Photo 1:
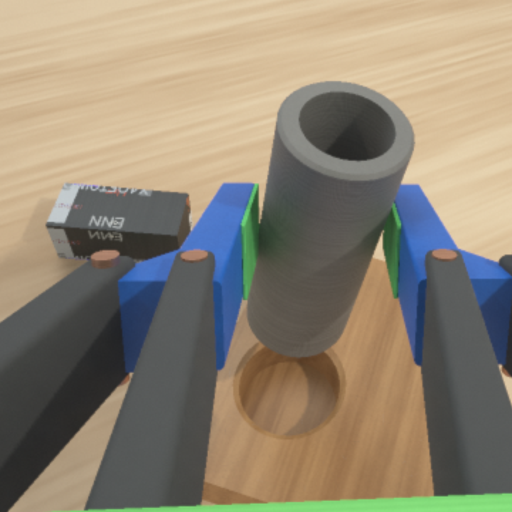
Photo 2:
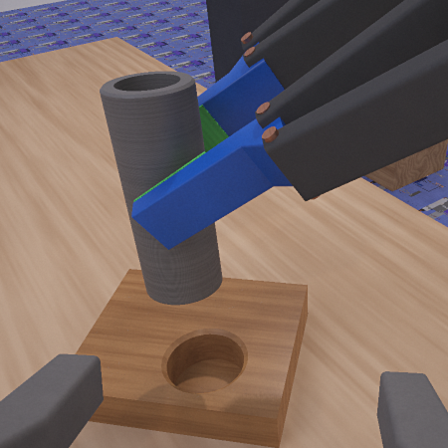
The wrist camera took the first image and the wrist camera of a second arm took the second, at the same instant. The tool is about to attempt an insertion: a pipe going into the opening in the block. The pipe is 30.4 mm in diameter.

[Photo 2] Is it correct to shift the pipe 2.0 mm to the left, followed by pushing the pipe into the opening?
No. That move goes the wrong way. Swing the pipe's rear end 6 degrees toward the viewer, pivoting on its tip. Move the pipe 2.0 mm to the right. Then slide it straight in.
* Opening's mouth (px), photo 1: (290, 382)
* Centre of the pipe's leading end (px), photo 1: (297, 310)
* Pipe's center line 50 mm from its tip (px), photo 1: (326, 206)
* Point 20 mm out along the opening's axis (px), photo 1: (291, 355)
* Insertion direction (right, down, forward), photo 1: [-0.13, 0.67, 0.73]
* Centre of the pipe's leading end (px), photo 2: (184, 282)
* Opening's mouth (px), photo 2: (204, 359)
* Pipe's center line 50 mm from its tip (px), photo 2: (162, 164)
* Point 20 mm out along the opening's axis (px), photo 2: (198, 327)
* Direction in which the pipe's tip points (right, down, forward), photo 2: [0.05, 0.83, 0.55]
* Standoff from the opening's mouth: 45.1 mm
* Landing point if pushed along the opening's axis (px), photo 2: (200, 358)
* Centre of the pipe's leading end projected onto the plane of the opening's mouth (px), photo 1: (293, 376)
